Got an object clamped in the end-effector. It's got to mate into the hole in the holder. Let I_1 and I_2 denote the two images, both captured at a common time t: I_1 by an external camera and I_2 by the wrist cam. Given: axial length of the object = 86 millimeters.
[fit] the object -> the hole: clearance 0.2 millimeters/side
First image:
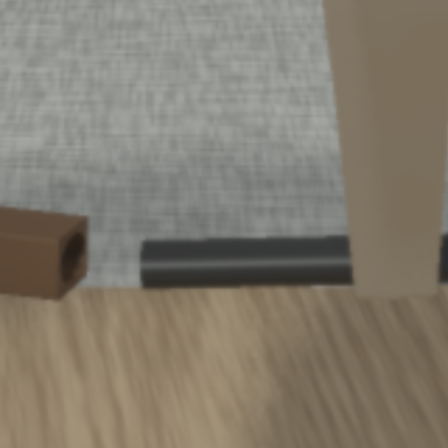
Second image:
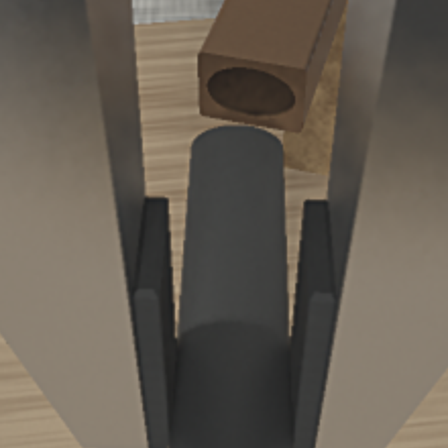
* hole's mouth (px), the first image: x=73, y=258
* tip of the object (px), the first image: x=142, y=264
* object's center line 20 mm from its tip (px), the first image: x=270, y=262
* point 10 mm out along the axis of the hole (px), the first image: x=133, y=265
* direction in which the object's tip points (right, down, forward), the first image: [-0.98, 0.02, 0.21]
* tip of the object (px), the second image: x=237, y=149
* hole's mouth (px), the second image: x=250, y=93
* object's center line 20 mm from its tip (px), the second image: x=234, y=258
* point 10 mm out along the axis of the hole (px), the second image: x=231, y=141
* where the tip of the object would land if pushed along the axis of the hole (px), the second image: x=258, y=95
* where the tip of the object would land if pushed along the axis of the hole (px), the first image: x=75, y=256
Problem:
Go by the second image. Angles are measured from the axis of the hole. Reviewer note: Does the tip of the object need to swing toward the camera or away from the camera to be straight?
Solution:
The tip needs to swing 8° toward the camera.
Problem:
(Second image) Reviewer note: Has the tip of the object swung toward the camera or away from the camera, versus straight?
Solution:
The tip has swung 8° away from the camera.
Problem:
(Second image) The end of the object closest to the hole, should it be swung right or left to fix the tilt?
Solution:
It should be swung right.
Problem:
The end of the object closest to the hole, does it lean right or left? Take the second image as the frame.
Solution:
It leans left.
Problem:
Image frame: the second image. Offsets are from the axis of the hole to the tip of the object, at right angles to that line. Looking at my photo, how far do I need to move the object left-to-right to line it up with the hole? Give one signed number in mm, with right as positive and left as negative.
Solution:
-1.1 mm
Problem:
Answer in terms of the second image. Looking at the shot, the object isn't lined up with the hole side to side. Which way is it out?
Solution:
Right
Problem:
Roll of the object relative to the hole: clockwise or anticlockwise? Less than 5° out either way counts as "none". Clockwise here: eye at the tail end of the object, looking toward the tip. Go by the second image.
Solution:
none
